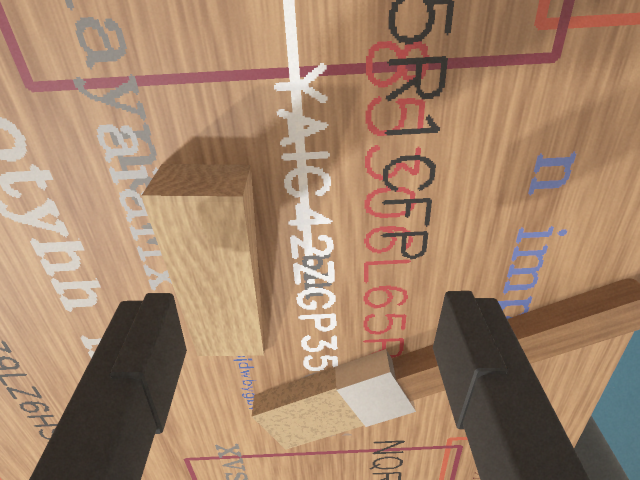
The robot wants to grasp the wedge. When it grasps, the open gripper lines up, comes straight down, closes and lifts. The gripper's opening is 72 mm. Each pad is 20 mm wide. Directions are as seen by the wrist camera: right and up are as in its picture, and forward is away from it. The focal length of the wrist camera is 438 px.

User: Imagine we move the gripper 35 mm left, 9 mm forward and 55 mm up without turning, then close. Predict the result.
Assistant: The fingers miss it, and close on air.

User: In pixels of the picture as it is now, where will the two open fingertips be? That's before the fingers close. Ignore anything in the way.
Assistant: [74, 132] and [315, 132]

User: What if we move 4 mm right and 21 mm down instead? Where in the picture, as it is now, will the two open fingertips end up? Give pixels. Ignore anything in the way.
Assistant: [194, 397] and [451, 394]

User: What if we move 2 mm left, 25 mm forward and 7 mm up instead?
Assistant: [197, 287] and [411, 286]

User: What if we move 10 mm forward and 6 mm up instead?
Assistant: [192, 296] and [428, 294]

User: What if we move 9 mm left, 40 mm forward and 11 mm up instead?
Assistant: [192, 273] and [385, 272]

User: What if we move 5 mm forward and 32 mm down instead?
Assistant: [186, 432] and [433, 428]

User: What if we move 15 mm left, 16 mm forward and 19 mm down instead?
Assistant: [148, 373] and [376, 370]
